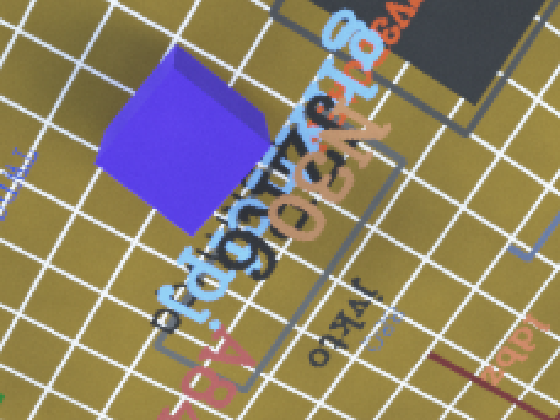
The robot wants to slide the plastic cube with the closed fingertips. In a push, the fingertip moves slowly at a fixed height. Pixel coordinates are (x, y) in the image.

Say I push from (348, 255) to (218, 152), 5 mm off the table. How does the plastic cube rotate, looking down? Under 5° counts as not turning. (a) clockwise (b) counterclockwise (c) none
c
